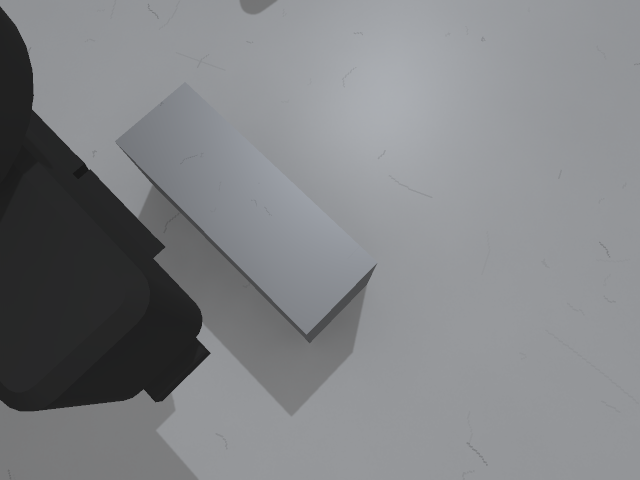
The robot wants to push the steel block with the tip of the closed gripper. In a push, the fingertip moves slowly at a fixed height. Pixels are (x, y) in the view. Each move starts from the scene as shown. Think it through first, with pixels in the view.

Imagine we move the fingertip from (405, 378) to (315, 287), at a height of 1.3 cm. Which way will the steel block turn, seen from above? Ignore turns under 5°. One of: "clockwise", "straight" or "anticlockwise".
Center of mass: (250, 218)
The line of the push goes through the center of mass.
That leaves almost no lever to turn it.
Answer: straight

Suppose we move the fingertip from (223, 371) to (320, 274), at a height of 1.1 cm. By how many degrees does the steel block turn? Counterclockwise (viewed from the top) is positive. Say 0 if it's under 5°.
Center of mass: (250, 218)
Looking along the push, its line passes 3.0 cm right of the center of mass.
Pushing on the right turns it counterclockwise.
Answer: 37
